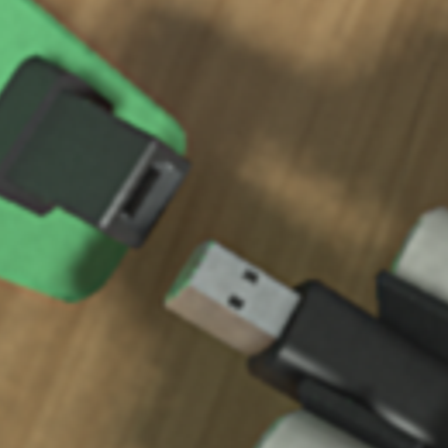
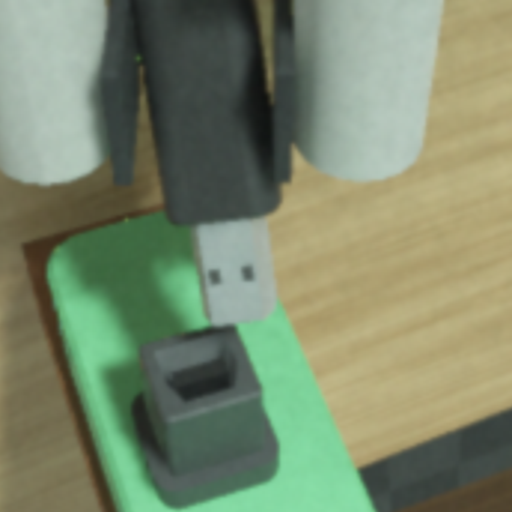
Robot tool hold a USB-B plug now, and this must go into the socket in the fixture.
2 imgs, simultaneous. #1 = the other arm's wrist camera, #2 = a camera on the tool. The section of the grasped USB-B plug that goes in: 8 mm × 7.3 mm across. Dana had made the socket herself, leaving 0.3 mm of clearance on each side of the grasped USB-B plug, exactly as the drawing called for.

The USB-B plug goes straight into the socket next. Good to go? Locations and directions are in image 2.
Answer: Not yet. Swing the USB-B plug's rear end 5.3° to the right and 31.8° toward the viewer, pivoting on its tip. Twist it 19.4° anticlockwise, as seen from its rear end. Shift the USB-B plug 4.9 mm to the left and 1.2 mm toward the viewer. Then guide it straight in.
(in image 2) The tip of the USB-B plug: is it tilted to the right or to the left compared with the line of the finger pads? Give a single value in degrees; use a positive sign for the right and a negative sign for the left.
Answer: 7.2
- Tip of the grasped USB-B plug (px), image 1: (189, 268)
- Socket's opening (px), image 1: (149, 196)
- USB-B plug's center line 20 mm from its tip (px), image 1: (334, 358)
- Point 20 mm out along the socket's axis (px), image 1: (297, 275)
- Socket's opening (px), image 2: (199, 367)
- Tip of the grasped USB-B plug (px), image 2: (240, 312)
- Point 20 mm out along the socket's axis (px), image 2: (191, 258)
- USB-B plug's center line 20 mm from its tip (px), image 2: (214, 136)
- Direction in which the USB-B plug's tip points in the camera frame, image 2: [0.13, 0.84, 0.52]
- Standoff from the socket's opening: 8.7 mm
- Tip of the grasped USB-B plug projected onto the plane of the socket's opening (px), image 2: (241, 357)
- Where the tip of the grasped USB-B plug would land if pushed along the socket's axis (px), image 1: (125, 234)
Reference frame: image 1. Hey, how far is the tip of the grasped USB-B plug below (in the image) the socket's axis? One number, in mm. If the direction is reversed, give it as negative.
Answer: 5.0
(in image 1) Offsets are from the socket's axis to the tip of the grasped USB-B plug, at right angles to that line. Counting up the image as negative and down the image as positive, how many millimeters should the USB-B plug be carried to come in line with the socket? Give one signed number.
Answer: -5.0 mm
